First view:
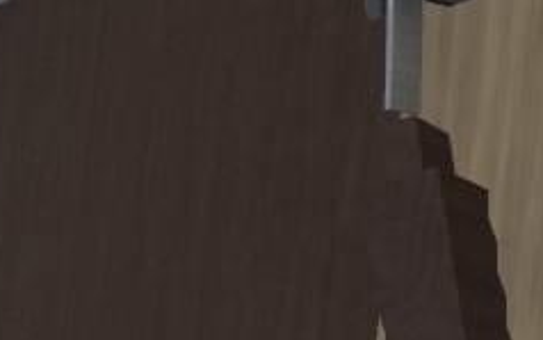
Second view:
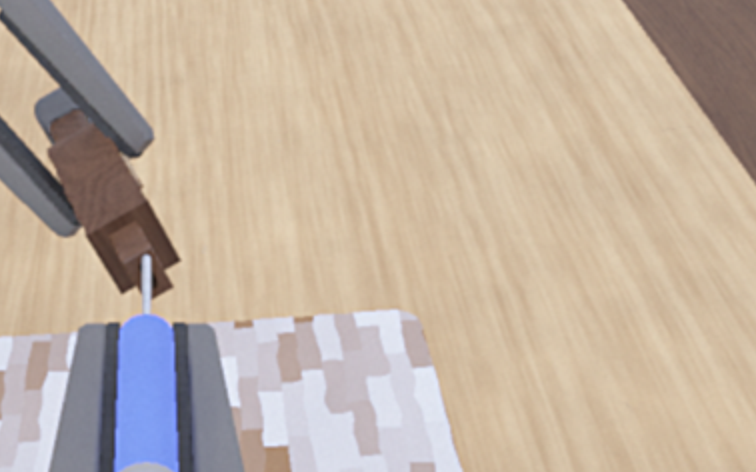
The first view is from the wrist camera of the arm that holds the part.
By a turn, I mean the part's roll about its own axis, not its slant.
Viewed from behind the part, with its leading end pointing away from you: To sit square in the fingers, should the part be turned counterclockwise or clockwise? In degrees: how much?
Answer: 29.0° clockwise
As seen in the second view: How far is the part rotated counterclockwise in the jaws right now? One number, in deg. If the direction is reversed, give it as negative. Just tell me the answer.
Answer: -29.0
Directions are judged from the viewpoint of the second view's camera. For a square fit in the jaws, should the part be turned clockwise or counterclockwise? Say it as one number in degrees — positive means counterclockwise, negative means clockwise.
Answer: 29.0
